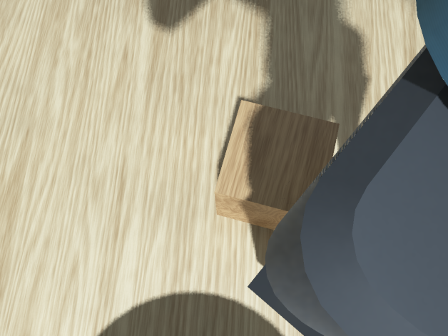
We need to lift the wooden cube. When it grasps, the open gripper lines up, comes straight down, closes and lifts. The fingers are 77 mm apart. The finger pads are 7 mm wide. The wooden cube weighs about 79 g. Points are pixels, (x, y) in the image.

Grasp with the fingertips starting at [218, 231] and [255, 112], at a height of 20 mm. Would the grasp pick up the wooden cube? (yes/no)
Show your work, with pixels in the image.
Way in: clear.
The fingers overlap it by 31 mm from their tips.
Width at the pads: 50 mm
Once gripped, the pads press on it head-on.
Weight: about 79 g
Center of mass: [271, 174], 19 mm horizontally from the middle of where it's gripped
The pads can hold that.
Answer: yes
